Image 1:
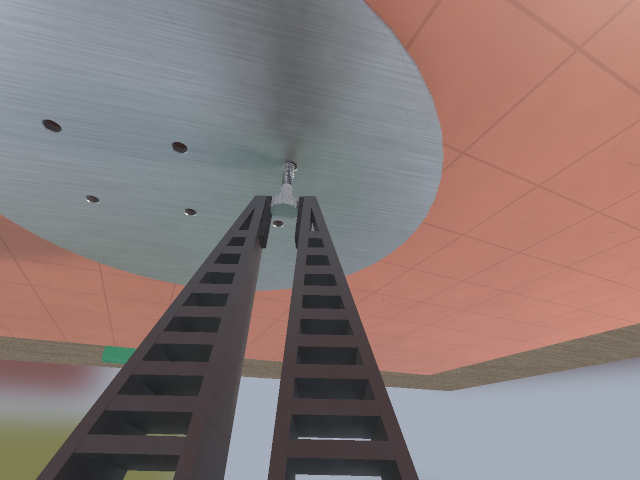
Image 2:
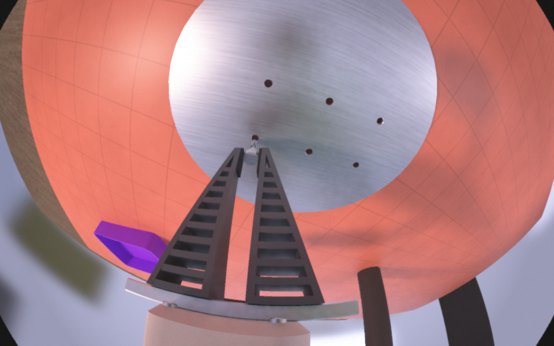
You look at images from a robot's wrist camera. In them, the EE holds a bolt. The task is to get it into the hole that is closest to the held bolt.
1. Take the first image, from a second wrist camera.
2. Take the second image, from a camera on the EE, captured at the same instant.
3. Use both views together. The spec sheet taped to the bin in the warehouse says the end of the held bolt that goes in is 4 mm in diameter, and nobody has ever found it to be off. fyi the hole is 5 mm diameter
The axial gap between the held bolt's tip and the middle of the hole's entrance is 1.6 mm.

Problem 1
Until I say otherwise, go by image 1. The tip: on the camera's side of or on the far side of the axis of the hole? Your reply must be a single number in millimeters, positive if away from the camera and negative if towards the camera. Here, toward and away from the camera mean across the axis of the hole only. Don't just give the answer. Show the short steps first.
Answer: Image 1: tip at (289,166), hole at (290,166)
Image 2: tip at (254,142), hole at (254,138)
Let g be the gap along the axis, d the offset away from image 1's camera, and s the offset to the right in image 1
s ≈ -0.4 mm
In image 1 it looks -0.2 mm out along the axis: 0.72 g + 0.69 d = -0.2
In image 2 it looks 2.5 mm out along the axis: 0.49 g - 0.86 d + 0.14 s = 2.5
Solving: g = 1.7 mm, d = -2.0 mm
=> -2.0
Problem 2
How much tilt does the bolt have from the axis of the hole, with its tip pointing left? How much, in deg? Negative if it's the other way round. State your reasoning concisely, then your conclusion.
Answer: Tip at (289,166)
20 mm back along its center line: (284,210)
If it were straight, that would be at (286,210)
The difference has a component of 1.5 px left
At about 3.02 px/mm, that's 1.5 / 3.02 = 0.5 mm
Its tail end leans asin(0.5 / 20) = 1° that way, so its tip points right
=> -1
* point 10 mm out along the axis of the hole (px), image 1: (288,187)
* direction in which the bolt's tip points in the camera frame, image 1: [0.02, -0.86, 0.51]
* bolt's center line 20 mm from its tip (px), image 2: (251,158)
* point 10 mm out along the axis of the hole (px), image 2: (252,145)
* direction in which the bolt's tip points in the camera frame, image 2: [0.02, -0.61, 0.79]
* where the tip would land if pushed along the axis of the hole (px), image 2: (255,141)
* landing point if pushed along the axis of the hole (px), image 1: (289,162)
